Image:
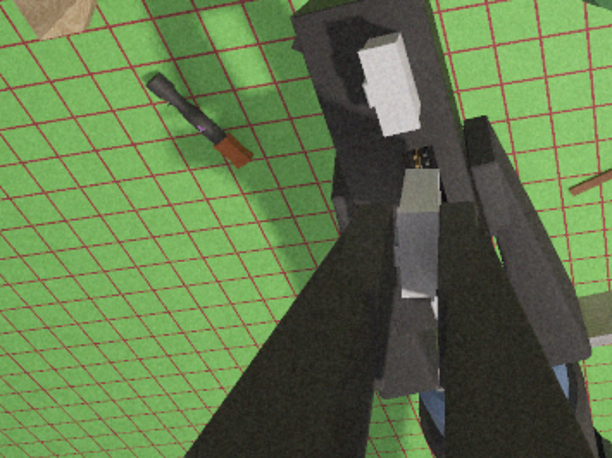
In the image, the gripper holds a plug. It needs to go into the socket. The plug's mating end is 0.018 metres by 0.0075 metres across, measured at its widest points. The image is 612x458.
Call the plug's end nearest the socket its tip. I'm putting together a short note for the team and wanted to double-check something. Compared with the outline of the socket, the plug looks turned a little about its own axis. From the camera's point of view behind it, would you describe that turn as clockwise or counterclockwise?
Clockwise

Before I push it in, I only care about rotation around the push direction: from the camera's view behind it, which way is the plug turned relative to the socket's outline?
Clockwise

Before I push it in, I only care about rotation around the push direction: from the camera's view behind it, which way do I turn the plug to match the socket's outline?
Counterclockwise
